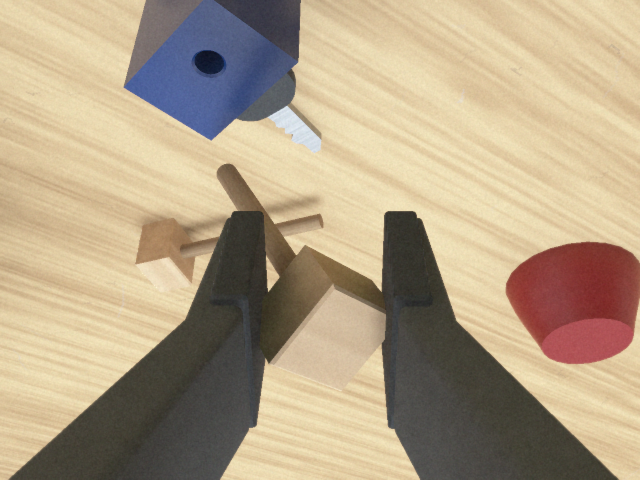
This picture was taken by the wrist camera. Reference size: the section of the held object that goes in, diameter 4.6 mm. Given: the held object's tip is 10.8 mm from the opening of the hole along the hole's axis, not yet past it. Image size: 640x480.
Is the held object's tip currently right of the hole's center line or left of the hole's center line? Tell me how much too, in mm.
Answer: right, 6.6 mm
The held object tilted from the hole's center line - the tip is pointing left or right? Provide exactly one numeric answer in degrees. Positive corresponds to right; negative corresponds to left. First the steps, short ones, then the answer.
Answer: Tip at (226, 173)
50 mm back along its center line: (314, 306)
If it were straight, that would be at (203, 379)
The difference has a component of 96.0 px right
At about 5.81 px/mm, that's 96.0 / 5.81 = 16.5 mm
Its rear end leans asin(16.5 / 50) = 19° that way, so its tip points left
Answer: -19
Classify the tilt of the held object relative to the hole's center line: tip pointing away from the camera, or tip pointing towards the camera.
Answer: away
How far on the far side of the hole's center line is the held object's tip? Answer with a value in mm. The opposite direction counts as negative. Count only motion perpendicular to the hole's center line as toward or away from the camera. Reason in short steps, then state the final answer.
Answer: Tip at (226, 173), hole at (209, 64)
Gap along the axis ≈ 10.8 mm
Pushed straight in, it lands at (230, 138)
Its miss has a component of 70.3 px away from the camera
Scale that way ≈ 3.5 px/mm
Offset = 70.3 / 3.5 = 20.1 mm
Answer: 20.1
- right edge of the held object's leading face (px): (236, 173)
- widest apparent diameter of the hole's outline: 30 px
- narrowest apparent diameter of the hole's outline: 23 px
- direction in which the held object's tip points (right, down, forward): [-0.39, -0.51, 0.76]
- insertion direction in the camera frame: [0.01, -0.78, 0.62]
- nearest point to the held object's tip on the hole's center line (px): (203, 98)
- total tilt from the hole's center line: 29 degrees
